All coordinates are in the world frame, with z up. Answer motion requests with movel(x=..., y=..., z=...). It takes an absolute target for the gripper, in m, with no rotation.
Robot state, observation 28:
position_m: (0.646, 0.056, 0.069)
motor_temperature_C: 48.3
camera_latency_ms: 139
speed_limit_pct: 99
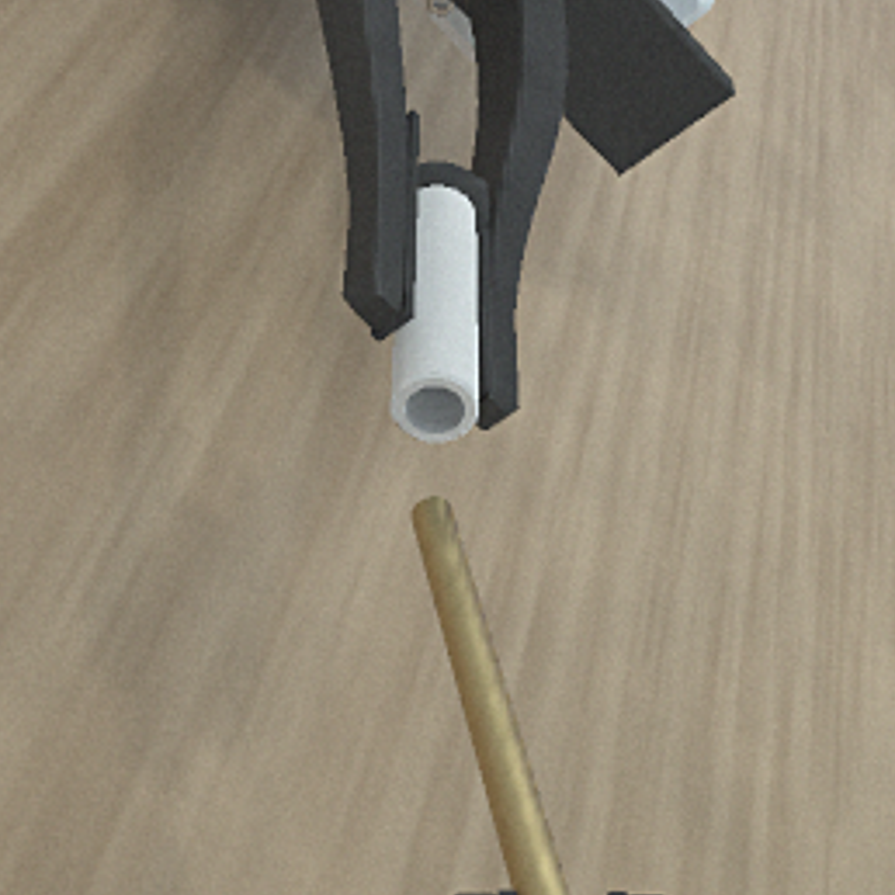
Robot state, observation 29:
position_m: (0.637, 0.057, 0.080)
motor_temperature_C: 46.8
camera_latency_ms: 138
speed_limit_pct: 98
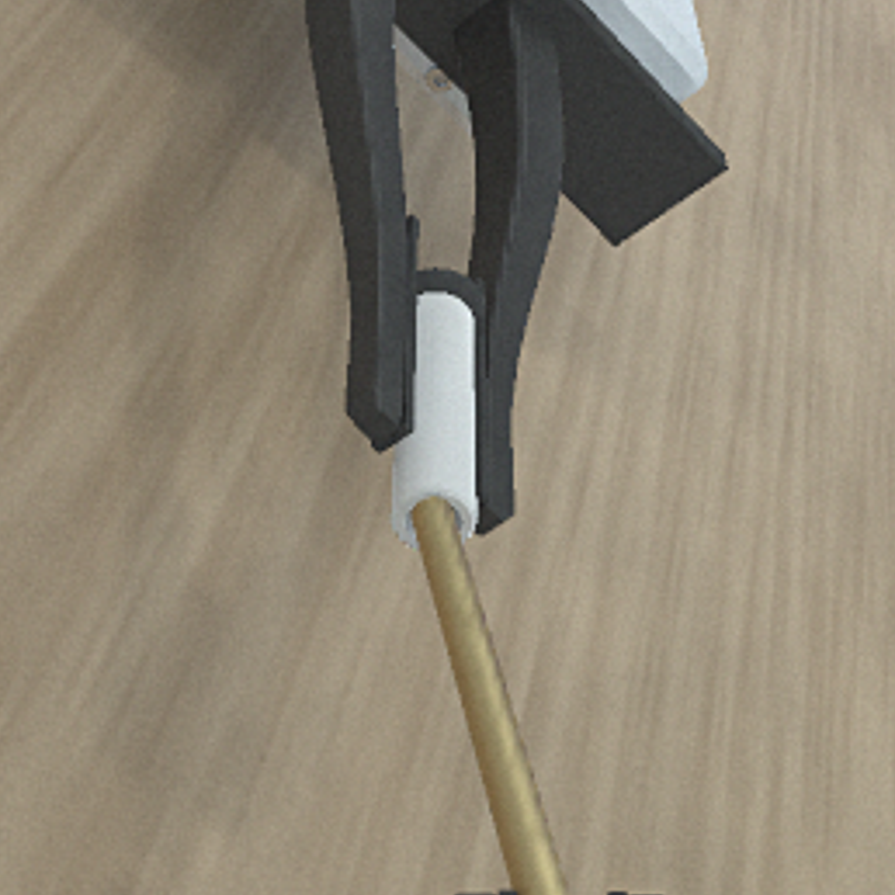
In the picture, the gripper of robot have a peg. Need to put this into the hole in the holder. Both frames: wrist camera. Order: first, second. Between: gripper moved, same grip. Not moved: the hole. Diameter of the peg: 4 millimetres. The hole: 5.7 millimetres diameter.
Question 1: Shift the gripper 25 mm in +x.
movel(x=0.662, y=0.057, z=0.080)
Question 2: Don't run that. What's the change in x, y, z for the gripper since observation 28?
(-0.009, 0.001, 0.011)
